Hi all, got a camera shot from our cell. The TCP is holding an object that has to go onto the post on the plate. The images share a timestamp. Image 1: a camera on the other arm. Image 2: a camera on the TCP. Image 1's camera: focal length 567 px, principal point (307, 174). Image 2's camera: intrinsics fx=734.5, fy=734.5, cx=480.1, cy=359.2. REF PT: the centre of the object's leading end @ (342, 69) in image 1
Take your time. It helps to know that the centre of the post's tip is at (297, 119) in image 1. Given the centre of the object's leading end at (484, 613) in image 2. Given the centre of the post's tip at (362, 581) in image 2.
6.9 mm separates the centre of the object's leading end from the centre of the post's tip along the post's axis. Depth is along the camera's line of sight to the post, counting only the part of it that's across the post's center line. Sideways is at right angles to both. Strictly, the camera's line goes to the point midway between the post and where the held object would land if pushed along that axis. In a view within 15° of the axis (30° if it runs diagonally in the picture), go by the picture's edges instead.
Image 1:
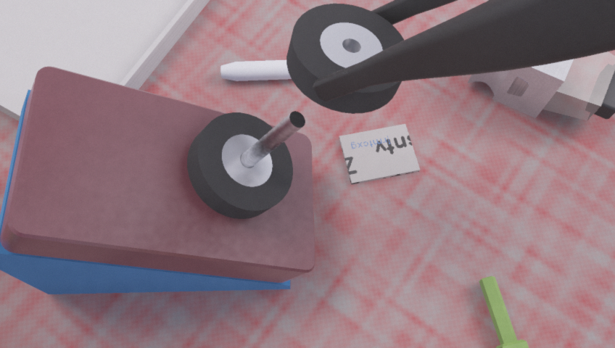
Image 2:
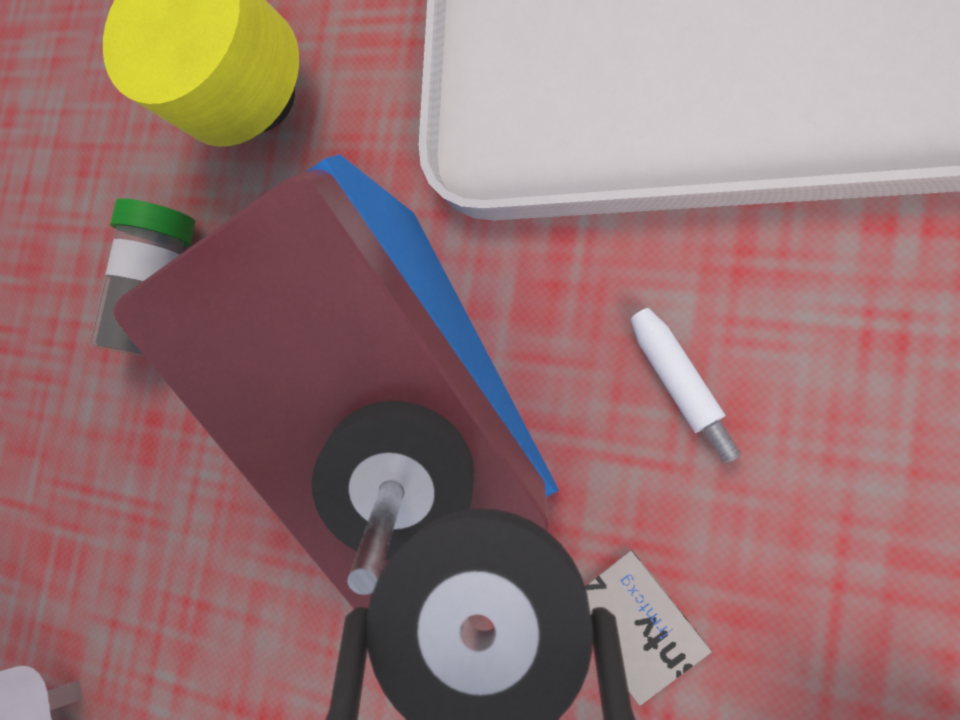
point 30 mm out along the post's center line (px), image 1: (355, 72)
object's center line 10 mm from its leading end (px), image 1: (351, 47)
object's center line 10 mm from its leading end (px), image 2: (478, 631)
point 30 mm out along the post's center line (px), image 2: (323, 704)
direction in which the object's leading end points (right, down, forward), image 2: [0.10, 0.05, 0.99]
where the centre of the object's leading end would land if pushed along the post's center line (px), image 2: (485, 589)
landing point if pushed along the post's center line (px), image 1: (331, 79)

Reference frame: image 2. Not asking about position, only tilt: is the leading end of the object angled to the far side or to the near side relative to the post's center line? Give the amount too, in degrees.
far side, 21 degrees

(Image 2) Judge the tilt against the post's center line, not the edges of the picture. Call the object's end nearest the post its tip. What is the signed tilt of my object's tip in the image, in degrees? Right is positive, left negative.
7°

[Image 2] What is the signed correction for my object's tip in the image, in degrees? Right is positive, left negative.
-7°

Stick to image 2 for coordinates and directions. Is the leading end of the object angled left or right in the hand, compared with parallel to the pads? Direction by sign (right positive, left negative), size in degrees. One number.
+6

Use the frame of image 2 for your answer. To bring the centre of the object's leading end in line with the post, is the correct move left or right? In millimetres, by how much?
left, 23 mm

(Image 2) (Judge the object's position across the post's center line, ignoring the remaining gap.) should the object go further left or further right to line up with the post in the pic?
further left
